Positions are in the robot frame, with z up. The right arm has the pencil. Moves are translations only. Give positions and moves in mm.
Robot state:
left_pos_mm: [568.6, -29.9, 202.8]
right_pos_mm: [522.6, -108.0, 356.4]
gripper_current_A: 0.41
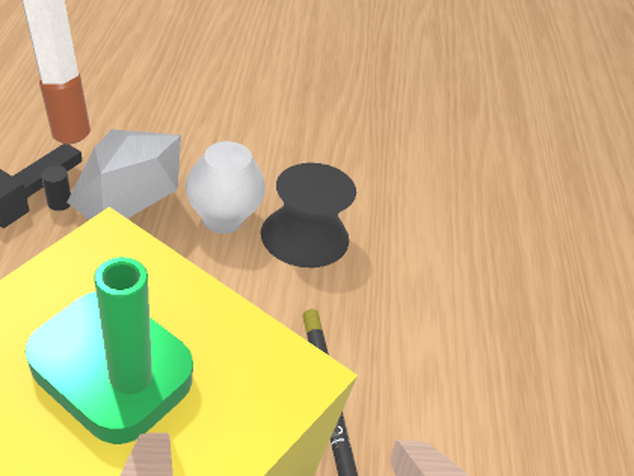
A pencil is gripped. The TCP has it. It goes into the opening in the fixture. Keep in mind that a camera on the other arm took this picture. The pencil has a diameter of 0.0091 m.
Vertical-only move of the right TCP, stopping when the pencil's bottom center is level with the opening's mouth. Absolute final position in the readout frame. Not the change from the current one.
[522.6, -108.0, 316.9]
